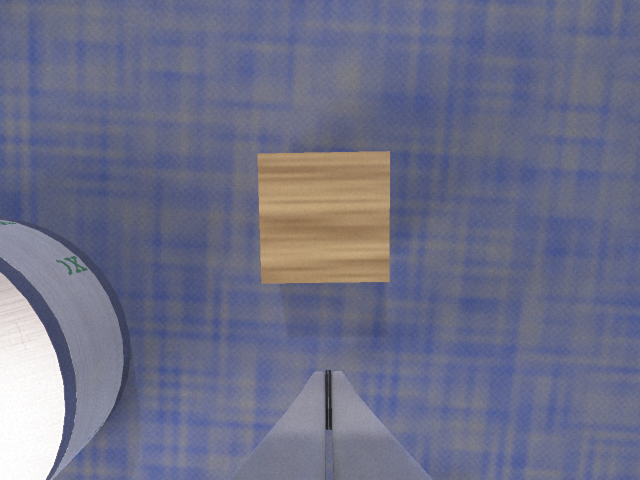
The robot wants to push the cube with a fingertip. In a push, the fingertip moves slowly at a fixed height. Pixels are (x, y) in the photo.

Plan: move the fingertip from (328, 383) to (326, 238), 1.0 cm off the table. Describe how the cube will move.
It slides along with almost no turn.
